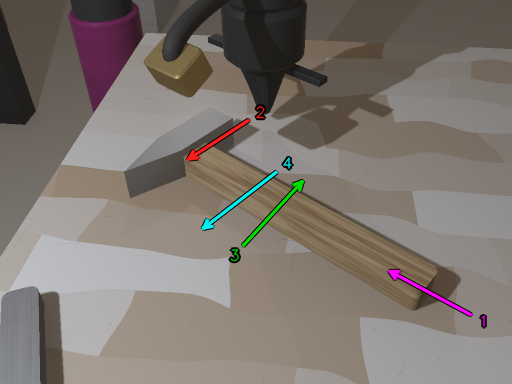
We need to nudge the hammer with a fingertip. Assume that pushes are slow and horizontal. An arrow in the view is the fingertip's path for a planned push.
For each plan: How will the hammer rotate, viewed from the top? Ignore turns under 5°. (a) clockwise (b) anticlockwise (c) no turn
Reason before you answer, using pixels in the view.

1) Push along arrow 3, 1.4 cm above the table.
Center of mass: [198, 154]
Path: [243, 245] to [302, 181]
Looking along the push, its line passes 9.4 cm right of the center of mass.
Pushing on the right turns it counterclockwise.
Answer: b
